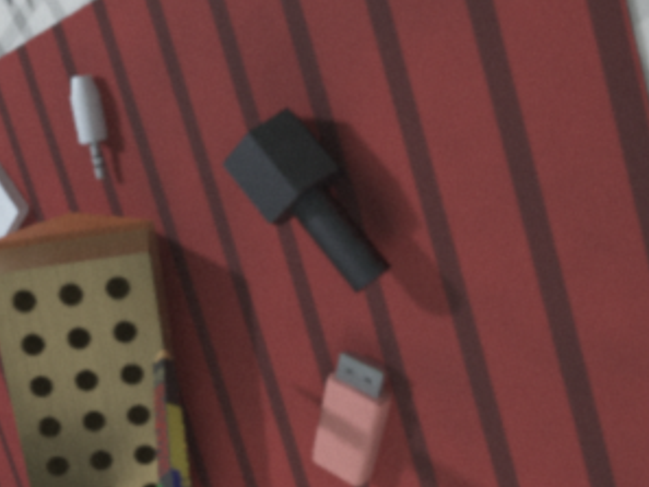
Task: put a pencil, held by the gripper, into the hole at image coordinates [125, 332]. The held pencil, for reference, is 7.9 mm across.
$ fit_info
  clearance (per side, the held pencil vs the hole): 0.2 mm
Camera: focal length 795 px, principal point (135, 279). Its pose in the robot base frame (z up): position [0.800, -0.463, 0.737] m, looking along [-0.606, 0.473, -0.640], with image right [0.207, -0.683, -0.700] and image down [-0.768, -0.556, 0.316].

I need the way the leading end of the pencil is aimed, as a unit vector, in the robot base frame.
[-0.34, 0.62, -0.71]
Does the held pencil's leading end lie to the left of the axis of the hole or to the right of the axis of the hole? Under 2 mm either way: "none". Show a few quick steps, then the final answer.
Leading end at (162, 347), hole at (125, 332)
Gap along the axis ≈ 9.4 mm
Pushed straight in, it lands at (161, 336)
Its miss has a component of 36.6 px to the right
Scale that way ≈ 3.01 px/mm
Offset = 36.6 / 3.01 = 12.2 mm
Answer: right
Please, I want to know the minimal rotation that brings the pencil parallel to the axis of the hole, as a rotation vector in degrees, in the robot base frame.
[0, 0, 0]
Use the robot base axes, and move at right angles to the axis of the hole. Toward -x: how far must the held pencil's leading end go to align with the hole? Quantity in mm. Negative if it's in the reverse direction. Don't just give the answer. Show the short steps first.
Move to the right ≈ -12.2 mm, along [0.23, -0.67, -0.70]
Move further from the camera ≈ -2.0 mm, along [-0.91, -0.40, 0.08]
x: -12.2 × 0.23 + -2.0 × -0.91 = -1.0 mm
Answer: +1.0
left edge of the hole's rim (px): (112, 332)
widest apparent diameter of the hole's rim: 25 px
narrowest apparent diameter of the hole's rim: 23 px
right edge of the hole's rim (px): (137, 331)
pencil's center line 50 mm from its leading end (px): (169, 422)
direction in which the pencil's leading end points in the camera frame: [0.00, -0.31, 0.95]
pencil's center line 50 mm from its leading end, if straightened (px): (169, 422)
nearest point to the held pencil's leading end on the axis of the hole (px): (124, 343)
